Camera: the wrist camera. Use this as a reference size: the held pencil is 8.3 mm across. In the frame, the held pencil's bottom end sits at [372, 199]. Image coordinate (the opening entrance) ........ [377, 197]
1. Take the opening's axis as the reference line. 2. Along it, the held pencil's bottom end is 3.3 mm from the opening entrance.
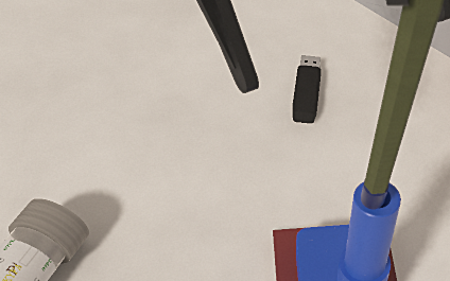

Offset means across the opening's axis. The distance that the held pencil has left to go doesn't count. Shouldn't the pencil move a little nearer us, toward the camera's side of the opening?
No

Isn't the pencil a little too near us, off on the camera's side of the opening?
Yes

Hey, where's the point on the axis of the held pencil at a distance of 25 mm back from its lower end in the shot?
[380, 169]

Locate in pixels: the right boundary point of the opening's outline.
[390, 199]

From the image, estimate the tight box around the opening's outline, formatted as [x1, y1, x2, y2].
[363, 186, 390, 208]

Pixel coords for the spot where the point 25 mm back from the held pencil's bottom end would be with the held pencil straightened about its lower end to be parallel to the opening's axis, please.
[380, 152]

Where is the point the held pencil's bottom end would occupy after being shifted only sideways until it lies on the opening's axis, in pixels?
[378, 191]

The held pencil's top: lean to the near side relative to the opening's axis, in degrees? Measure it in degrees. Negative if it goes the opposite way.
14.3

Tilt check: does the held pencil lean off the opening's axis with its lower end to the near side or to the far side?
Far side

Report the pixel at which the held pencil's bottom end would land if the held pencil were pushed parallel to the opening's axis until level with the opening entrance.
[371, 204]

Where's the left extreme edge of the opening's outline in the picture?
[364, 194]
